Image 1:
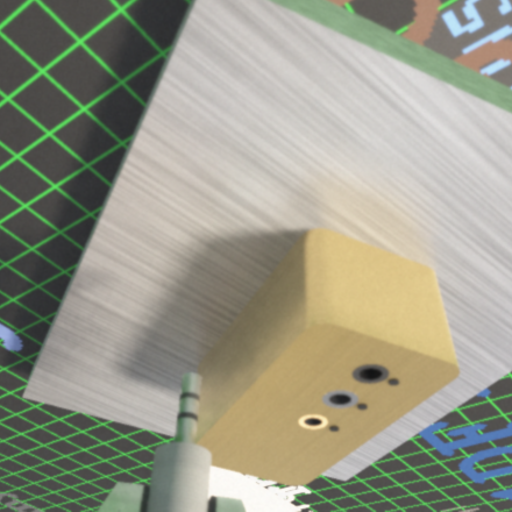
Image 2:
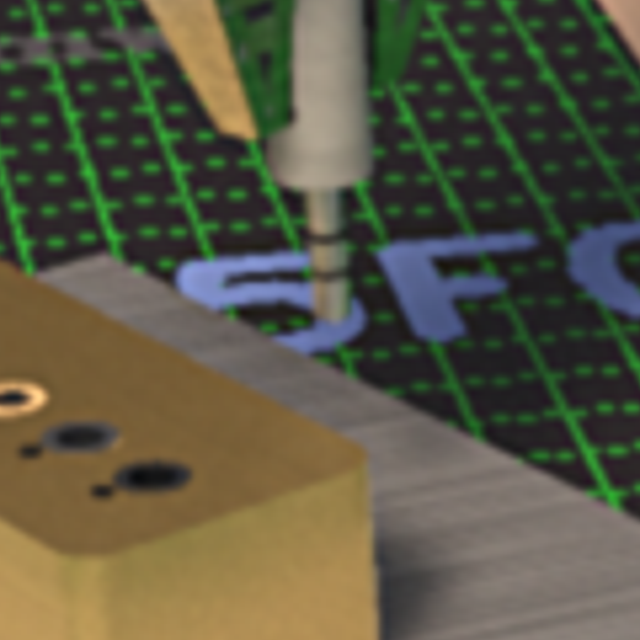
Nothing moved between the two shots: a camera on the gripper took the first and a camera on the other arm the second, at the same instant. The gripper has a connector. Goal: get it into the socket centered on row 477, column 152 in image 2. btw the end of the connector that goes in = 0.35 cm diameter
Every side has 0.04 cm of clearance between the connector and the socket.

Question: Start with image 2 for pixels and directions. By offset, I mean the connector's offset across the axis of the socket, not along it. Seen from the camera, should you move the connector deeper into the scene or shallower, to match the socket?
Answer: Shallower

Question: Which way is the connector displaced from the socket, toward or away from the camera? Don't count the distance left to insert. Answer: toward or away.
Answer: away

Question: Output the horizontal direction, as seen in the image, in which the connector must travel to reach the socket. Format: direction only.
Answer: left

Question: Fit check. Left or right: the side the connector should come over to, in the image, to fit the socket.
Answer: Left

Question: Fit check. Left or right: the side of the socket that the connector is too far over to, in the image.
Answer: Right
